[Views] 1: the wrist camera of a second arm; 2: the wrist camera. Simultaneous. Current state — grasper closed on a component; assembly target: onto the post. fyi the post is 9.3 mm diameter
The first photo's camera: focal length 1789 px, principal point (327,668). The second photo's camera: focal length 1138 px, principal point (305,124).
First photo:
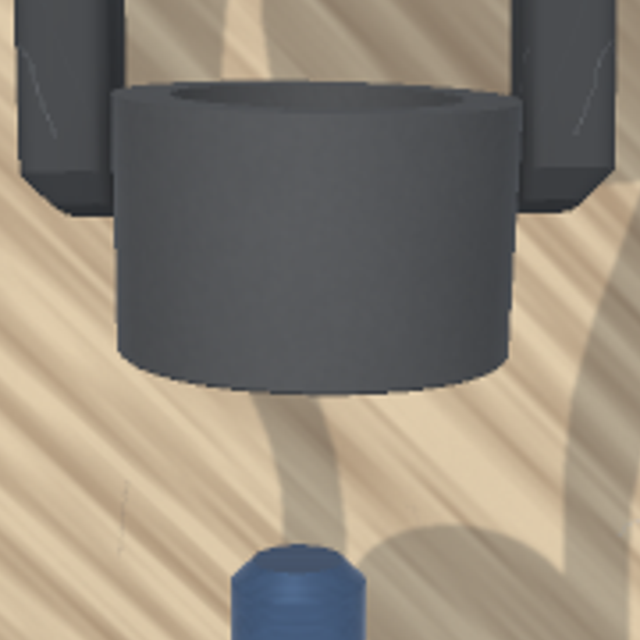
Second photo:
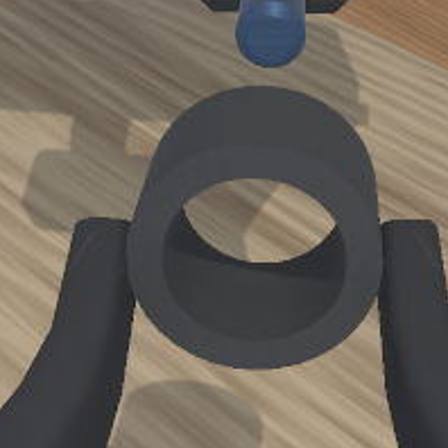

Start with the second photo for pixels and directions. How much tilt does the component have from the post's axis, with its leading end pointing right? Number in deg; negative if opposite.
1
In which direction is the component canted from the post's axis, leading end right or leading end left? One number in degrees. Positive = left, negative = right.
-1
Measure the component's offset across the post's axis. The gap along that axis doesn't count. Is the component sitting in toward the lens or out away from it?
out
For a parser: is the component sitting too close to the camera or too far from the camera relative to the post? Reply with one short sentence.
It is too far from the camera.
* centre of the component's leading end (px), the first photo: (313,350)
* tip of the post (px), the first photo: (297,558)
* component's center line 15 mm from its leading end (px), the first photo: (316,142)
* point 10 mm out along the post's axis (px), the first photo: (297,415)
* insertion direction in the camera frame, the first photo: [0.00, 0.93, 0.38]
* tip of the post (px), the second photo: (270,38)
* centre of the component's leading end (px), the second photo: (262,190)
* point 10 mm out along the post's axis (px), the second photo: (268,65)
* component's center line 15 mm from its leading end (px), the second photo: (255,248)
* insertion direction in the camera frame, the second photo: [-0.01, -0.39, 0.92]
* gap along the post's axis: 10.7 mm
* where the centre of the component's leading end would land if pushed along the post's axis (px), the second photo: (264,156)
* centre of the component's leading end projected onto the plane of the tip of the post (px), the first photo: (313,488)
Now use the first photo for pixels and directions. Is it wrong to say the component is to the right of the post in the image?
No
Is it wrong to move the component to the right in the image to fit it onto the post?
Yes
